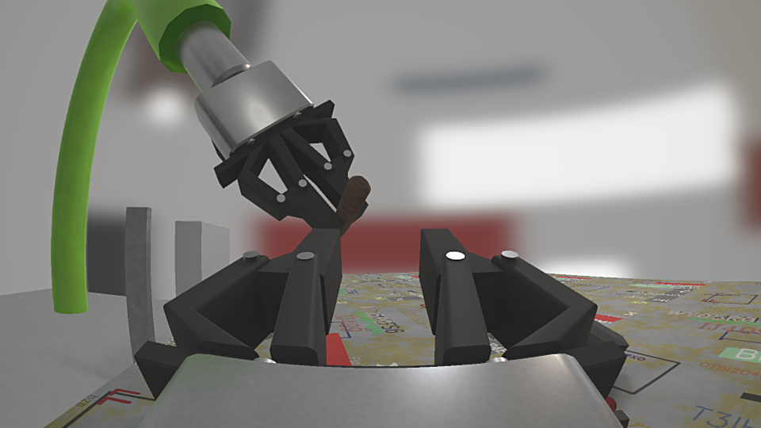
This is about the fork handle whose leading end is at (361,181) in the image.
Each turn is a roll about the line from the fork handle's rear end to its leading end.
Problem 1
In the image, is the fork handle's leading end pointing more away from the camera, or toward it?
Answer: toward
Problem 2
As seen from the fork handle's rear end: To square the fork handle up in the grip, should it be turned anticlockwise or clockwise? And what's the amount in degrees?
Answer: 8.9° anticlockwise
